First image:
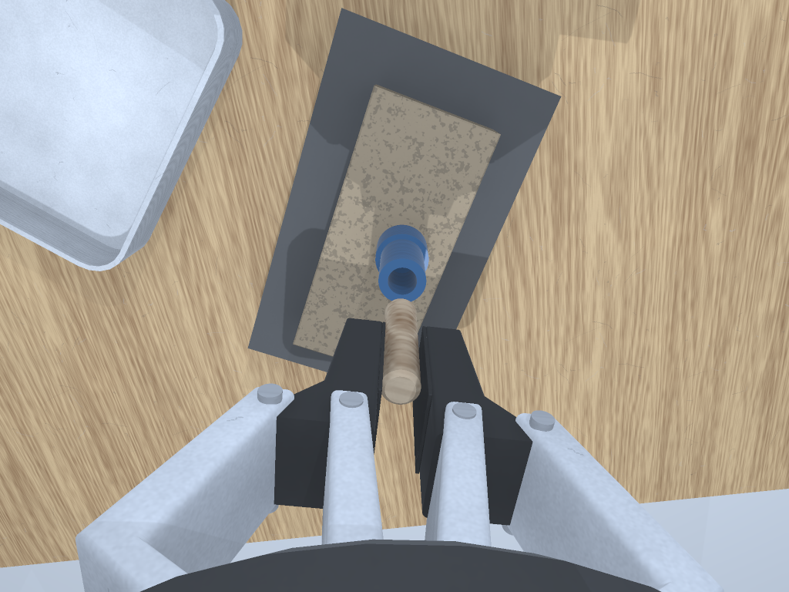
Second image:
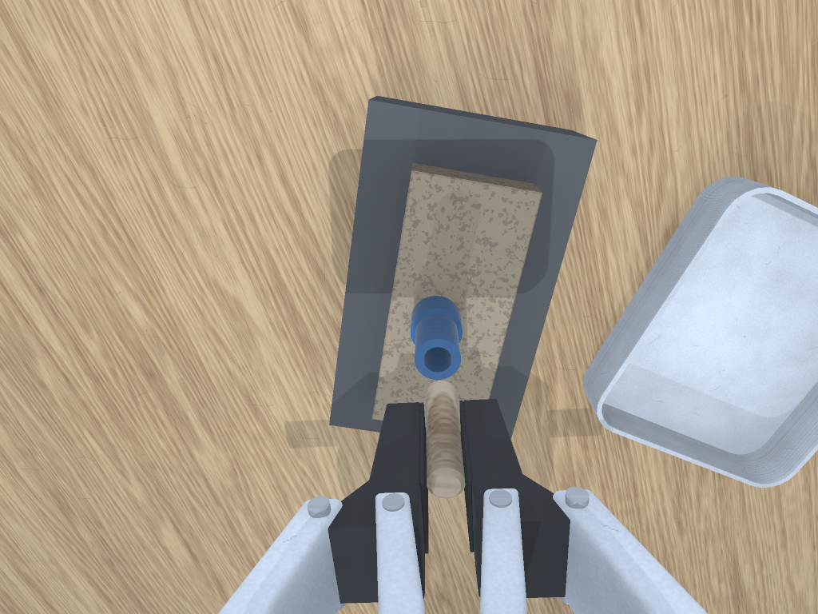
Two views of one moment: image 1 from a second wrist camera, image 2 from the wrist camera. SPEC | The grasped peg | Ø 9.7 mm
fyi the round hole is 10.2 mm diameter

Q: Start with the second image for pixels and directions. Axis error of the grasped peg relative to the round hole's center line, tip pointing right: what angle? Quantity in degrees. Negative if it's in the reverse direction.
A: 0
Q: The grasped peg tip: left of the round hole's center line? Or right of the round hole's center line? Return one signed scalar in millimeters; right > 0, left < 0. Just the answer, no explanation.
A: +1
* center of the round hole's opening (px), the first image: [402, 281]
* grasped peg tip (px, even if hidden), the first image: [400, 311]
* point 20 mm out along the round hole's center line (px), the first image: [402, 304]
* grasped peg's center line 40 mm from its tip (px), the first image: [400, 381]
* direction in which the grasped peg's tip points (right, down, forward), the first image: [0.00, -0.40, 0.92]
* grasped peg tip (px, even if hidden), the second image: [440, 391]
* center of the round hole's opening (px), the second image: [437, 359]
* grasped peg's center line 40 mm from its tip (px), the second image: [445, 476]
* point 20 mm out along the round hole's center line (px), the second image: [439, 389]
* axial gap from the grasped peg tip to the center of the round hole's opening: 23 mm
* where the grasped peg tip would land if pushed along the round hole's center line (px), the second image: [439, 357]
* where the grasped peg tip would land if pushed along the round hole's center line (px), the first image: [400, 283]
